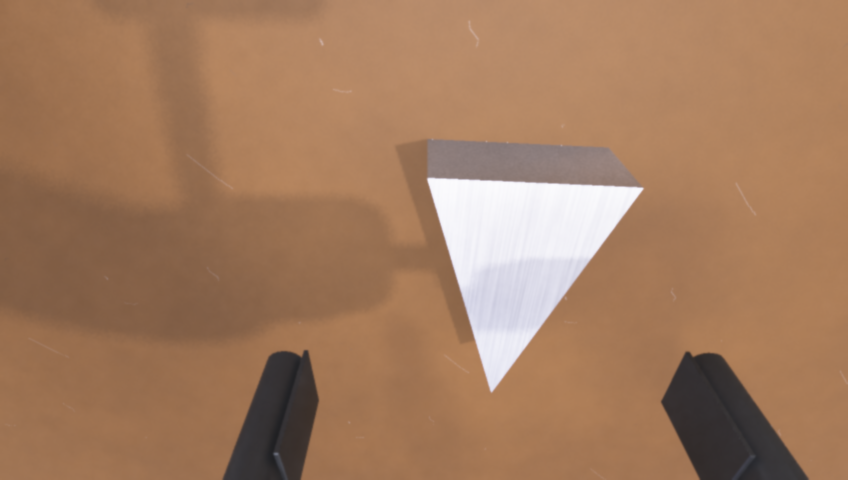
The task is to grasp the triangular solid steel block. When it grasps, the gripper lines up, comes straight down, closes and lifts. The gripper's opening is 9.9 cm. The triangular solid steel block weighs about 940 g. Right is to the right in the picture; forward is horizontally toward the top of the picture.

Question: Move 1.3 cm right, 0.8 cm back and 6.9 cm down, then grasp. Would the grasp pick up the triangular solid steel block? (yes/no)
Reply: yes
